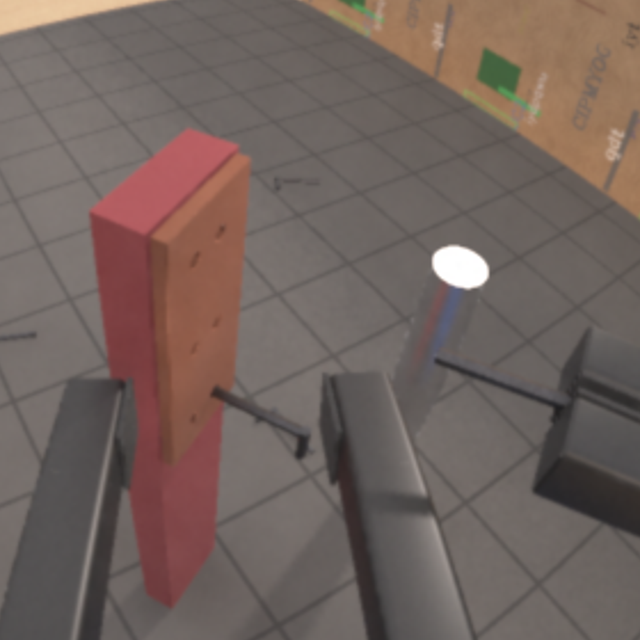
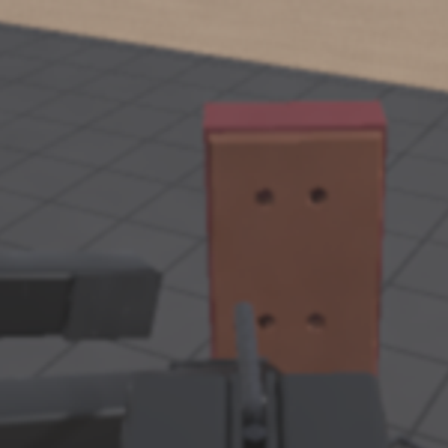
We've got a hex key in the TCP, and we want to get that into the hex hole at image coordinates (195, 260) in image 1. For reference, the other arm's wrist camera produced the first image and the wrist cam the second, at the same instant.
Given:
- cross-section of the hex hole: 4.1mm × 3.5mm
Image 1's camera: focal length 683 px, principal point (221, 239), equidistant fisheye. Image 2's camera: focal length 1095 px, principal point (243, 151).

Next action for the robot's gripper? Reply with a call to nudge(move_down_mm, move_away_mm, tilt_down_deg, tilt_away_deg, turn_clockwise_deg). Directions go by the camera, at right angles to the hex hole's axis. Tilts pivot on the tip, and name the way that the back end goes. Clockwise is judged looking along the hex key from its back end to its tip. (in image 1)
nudge(1.0, 7.5, 2, -2, 0)
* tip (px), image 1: (436, 354)
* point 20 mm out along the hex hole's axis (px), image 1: (283, 297)
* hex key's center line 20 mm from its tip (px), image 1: (540, 393)
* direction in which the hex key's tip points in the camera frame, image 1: [-0.89, -0.33, 0.33]
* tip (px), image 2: (243, 309)
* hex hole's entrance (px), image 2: (264, 198)
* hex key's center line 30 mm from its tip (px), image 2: (254, 435)
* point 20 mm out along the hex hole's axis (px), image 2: (267, 245)
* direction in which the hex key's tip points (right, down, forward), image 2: [-0.05, -0.39, 0.92]
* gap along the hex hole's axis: 5.18 cm
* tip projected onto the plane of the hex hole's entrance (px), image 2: (241, 169)
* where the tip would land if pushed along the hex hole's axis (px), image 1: (184, 249)
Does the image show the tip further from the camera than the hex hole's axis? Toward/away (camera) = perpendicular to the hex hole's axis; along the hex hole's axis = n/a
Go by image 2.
no
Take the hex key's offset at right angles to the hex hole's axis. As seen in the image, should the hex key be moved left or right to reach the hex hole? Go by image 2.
Right
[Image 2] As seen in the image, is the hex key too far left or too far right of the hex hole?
Too far left
